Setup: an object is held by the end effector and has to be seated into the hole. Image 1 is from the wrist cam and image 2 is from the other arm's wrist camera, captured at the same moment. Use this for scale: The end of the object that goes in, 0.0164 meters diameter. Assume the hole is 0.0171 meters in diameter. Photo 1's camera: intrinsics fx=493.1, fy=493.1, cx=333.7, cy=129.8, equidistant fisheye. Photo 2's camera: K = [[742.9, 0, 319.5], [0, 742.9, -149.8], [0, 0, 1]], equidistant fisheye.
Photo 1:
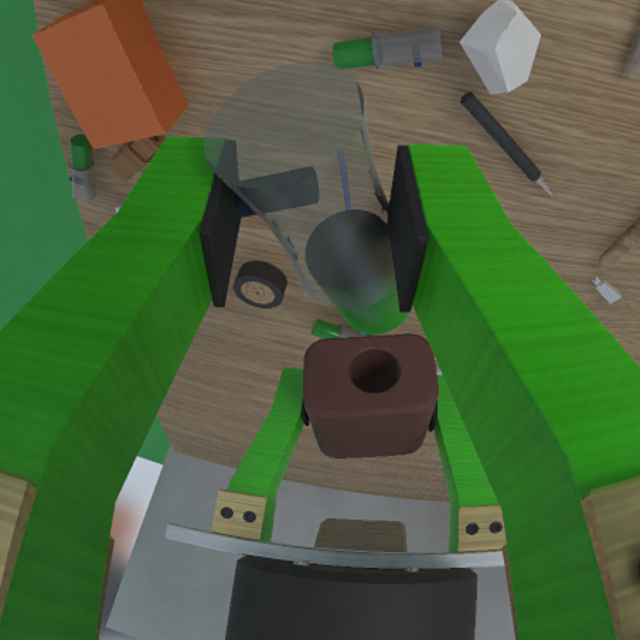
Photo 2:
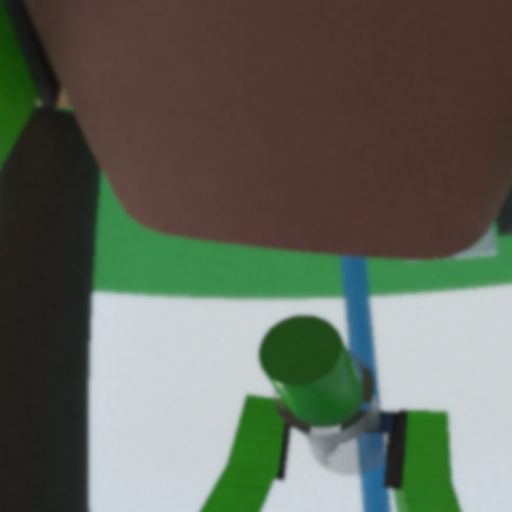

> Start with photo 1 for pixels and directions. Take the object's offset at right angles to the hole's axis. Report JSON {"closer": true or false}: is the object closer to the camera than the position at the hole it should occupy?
{"closer": true}
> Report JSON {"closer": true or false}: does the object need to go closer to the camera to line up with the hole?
{"closer": false}
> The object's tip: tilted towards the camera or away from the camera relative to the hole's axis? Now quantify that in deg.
away, 10.5 degrees
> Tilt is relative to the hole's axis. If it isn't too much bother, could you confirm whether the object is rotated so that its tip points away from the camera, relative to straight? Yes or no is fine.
Yes
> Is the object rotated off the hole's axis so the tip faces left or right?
right
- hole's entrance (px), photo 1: (374, 369)
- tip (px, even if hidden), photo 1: (377, 301)
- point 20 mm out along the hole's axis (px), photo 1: (374, 342)
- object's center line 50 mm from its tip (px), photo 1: (305, 166)
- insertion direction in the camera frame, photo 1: [0.06, 0.80, 0.60]
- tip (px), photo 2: (299, 349)
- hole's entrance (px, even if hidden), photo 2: (297, 134)
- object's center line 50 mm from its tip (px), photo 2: (345, 426)
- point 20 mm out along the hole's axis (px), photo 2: (300, 201)
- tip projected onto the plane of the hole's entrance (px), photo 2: (288, 224)
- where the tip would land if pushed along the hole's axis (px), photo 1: (375, 402)
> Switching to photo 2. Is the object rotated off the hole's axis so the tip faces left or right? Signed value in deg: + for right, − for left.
-10.6
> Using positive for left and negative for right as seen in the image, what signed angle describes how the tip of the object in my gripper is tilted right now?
10.6°
